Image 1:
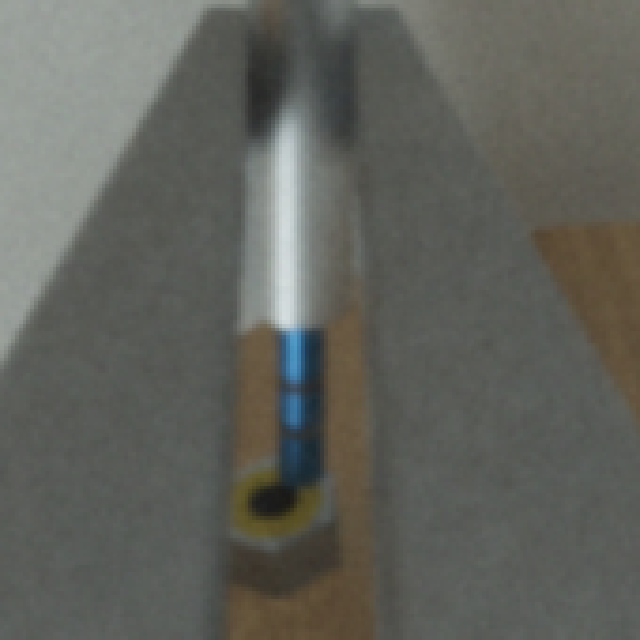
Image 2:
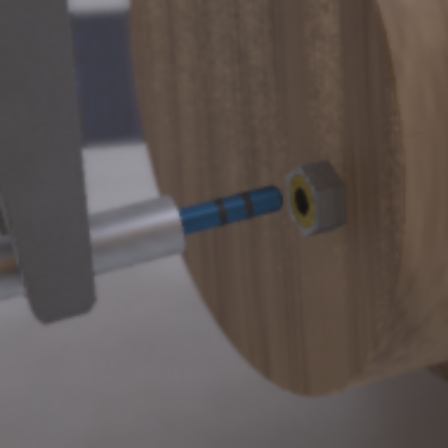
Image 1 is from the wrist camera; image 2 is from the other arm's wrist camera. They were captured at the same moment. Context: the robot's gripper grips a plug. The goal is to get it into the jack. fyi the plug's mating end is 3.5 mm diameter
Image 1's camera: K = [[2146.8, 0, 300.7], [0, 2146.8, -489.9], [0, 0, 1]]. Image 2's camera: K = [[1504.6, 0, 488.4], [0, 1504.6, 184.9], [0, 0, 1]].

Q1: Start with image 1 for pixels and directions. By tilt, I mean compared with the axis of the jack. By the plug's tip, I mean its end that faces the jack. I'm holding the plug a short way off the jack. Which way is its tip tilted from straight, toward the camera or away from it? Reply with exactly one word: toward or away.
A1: toward

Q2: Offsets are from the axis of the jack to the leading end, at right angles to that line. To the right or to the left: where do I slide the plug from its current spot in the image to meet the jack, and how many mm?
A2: To the left, 2.2 mm

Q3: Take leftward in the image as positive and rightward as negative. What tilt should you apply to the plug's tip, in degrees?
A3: -7°

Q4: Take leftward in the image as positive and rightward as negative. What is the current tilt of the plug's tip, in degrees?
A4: 7°
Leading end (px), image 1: x=301, y=479
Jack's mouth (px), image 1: x=273, y=501
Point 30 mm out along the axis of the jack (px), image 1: x=219, y=131
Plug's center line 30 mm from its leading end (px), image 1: x=301, y=83
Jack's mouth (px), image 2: x=301, y=201
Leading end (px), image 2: x=279, y=196
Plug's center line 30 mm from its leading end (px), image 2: x=46, y=256
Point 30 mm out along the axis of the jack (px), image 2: x=74, y=250
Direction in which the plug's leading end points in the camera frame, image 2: [0.88, -0.24, 0.41]
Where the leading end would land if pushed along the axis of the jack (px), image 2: x=293, y=193
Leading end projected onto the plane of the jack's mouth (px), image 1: x=304, y=502

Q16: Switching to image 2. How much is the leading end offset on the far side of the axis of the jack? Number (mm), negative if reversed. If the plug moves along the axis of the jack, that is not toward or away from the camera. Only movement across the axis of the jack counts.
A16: 1.9

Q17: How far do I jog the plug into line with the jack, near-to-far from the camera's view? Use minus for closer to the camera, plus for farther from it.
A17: -1.9 mm

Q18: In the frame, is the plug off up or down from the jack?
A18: up

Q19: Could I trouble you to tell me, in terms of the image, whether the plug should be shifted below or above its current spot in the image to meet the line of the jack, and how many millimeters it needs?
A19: Below, 1.2 mm

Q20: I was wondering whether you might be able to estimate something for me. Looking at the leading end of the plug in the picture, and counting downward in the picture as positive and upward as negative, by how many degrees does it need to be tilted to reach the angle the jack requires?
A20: +2°

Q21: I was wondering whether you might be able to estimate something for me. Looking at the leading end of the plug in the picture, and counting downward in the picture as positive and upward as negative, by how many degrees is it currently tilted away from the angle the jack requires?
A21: -2°
